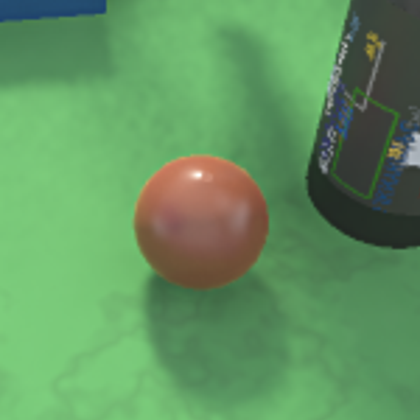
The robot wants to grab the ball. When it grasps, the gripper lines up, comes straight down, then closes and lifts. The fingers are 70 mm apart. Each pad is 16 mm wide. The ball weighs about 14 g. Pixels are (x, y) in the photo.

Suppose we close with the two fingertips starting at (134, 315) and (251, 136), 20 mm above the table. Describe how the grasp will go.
It's held firmly, and lifts cleanly.
